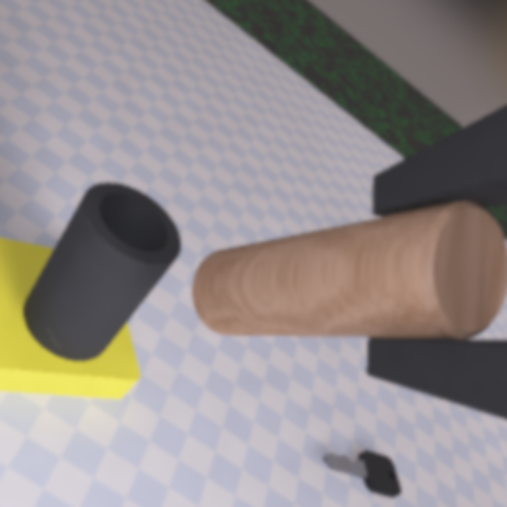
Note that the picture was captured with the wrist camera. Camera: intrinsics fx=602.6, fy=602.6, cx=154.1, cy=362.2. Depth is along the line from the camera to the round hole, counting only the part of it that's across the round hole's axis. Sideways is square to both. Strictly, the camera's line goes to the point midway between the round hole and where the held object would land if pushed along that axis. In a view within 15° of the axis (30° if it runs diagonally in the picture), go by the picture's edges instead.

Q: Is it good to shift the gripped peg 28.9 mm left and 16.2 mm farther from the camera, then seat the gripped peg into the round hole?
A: Not yet. Tilt the gripped peg's top 20.1° left and 30.1° farther from the camera, pivoting on its tip. Then make that move, and guide it straight in.
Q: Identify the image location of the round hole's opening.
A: (134, 221)
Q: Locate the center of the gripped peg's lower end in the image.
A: (225, 292)
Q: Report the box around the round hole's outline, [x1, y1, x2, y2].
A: [99, 193, 167, 251]
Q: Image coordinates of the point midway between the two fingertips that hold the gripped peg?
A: (387, 278)
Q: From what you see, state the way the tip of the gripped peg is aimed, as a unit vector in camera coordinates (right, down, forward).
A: [-0.49, -0.05, 0.87]
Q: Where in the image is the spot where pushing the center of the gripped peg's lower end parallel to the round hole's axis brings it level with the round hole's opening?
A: (199, 320)
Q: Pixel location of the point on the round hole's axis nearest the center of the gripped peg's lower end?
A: (155, 190)
